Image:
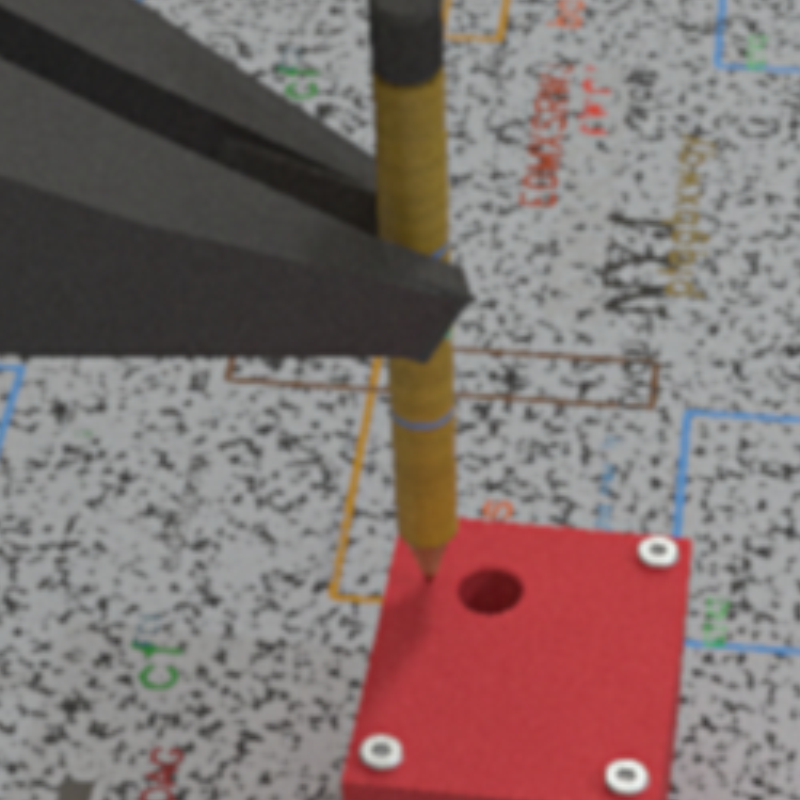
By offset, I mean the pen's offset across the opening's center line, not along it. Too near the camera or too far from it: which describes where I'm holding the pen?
Too far from it.
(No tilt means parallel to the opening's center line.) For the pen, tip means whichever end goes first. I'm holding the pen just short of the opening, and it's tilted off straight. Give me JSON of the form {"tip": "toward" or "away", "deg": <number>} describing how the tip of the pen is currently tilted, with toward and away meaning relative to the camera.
{"tip": "away", "deg": 3}
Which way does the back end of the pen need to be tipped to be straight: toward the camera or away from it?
The back end needs to be tipped away from the camera.
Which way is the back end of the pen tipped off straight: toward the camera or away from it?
The back end is tipped toward the camera.
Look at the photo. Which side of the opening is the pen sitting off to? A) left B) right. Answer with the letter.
A
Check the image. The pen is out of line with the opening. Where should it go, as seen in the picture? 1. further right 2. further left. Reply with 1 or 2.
1
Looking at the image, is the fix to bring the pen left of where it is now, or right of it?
The fix is to bring it right.
